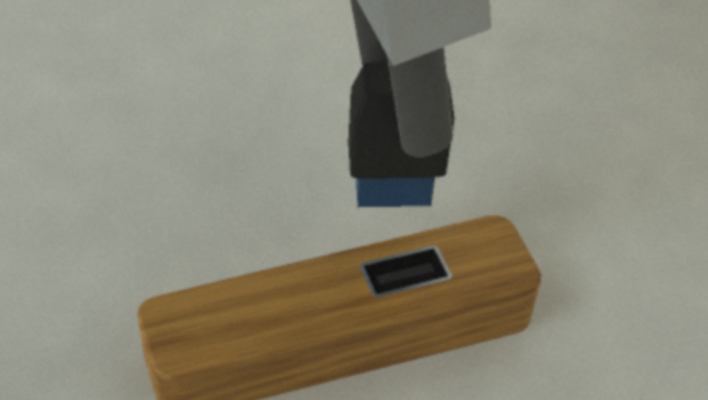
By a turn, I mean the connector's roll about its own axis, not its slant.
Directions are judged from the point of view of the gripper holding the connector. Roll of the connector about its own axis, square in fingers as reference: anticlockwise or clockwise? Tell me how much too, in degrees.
clockwise, 16 degrees
